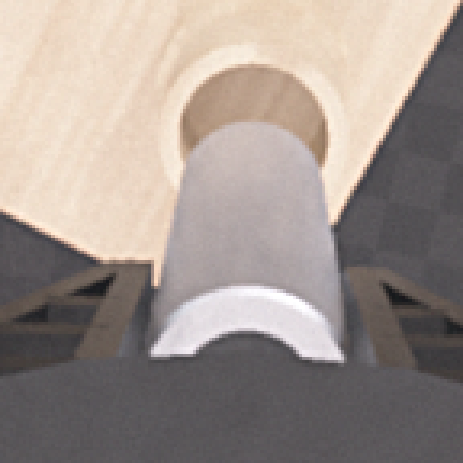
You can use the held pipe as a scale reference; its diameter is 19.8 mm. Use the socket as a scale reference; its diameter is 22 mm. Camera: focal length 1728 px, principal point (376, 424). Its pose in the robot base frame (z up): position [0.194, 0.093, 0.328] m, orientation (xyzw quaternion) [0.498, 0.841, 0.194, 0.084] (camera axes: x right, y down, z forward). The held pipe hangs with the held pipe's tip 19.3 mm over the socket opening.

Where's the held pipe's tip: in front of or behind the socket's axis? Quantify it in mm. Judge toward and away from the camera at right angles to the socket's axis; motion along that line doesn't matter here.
Behind, 3 mm

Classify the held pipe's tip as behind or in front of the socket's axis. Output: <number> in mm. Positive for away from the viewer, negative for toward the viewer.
+3

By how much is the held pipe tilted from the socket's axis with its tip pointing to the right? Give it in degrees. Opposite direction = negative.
-0.2

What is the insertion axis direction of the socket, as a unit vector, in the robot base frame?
[0.00, 0.00, -1.00]

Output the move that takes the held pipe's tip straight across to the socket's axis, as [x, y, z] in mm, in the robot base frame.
[-2.3, -1.2, 0.0]

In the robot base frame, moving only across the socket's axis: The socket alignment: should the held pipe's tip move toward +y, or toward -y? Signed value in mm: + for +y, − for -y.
-1

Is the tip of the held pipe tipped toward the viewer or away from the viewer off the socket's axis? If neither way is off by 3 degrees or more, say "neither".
Away

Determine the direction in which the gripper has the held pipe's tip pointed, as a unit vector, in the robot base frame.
[0.07, 0.03, -1.00]

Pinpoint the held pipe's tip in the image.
(252, 194)

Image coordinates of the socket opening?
(253, 138)

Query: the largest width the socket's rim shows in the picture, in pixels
152 px

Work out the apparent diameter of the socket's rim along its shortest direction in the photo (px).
147 px

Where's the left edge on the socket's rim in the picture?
(177, 134)

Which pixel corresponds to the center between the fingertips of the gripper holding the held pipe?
(248, 311)

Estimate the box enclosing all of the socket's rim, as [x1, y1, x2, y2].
[178, 63, 328, 210]

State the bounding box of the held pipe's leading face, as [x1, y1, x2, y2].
[179, 122, 324, 264]

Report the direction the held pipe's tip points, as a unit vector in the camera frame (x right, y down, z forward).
[-0.06, -0.34, 0.94]

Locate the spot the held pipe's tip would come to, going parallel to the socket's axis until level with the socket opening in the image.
(253, 156)
